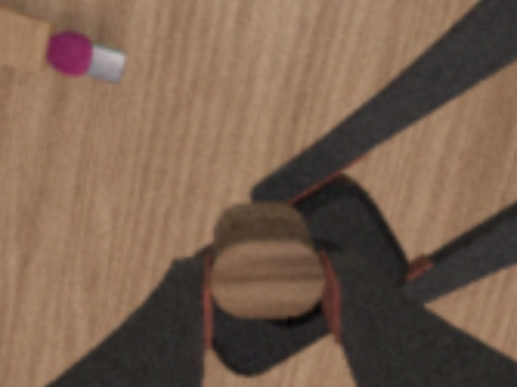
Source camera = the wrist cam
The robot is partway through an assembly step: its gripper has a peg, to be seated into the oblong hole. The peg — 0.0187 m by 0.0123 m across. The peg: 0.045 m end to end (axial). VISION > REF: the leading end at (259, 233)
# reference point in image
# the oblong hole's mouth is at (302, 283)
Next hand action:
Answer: Turn the peg 30° anticlockwise, as seen from its back end. Shift the peg 9.1 mm to the right and 11.3 mm toward the bottom of the picture. Then push it straight in.
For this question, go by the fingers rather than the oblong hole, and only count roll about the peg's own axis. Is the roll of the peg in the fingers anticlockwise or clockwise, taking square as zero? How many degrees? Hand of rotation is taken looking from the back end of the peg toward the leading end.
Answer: 0°
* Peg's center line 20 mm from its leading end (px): (262, 251)
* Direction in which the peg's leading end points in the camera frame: [0.01, -0.20, 0.98]
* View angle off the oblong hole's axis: 14°
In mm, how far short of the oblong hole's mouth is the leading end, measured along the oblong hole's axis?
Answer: Hard to tell when looking along the axis: about 0 to 7 mm. A look from the side would help.
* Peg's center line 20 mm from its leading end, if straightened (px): (266, 253)
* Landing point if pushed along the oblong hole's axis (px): (258, 230)
